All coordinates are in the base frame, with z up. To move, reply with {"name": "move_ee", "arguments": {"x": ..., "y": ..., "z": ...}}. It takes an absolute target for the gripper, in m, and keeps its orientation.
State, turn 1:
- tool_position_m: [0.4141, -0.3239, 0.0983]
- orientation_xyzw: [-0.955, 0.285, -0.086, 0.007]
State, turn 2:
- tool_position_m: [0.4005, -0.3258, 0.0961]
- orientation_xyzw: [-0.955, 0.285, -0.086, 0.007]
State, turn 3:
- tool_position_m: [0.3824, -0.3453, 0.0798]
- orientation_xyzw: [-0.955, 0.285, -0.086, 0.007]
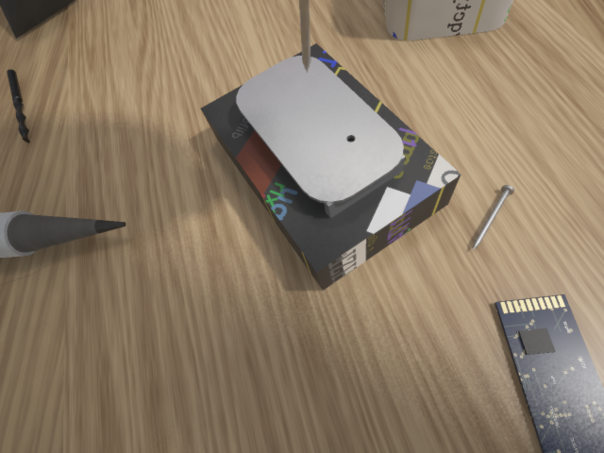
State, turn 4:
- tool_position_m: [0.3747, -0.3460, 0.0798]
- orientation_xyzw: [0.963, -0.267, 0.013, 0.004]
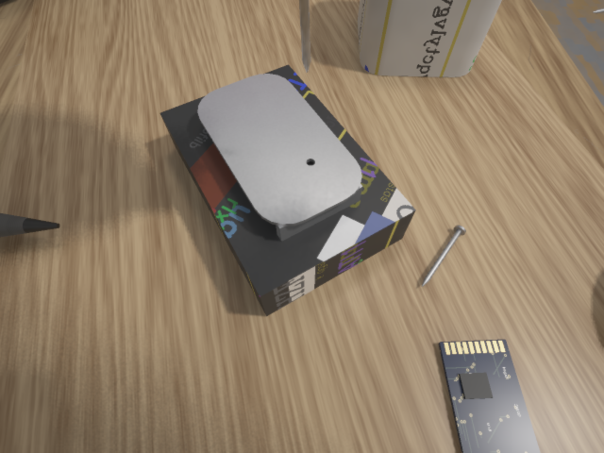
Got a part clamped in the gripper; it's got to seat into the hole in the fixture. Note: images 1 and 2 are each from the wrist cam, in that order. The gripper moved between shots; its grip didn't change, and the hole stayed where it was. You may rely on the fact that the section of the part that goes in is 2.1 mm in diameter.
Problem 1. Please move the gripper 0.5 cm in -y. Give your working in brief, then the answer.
Now at [0.3747, -0.3460, 0.0798]
Move by [0.0000, -0.0050, 0.0000]
x: 0.3747 + 0.0000 = 0.3747
y: -0.3460 - 0.0050 = -0.3510
z: 0.0798 + 0.0000 = 0.0798
Answer: {"name": "move_ee", "arguments": {"x": 0.3747, "y": -0.3510, "z": 0.0798}}

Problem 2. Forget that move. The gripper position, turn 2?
[0.4005, -0.3258, 0.0961]

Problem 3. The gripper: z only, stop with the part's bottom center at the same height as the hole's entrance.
{"name": "move_ee", "arguments": {"x": 0.3747, "y": -0.3460, "z": 0.0445}}

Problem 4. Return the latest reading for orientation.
[0.963, -0.267, 0.013, 0.004]
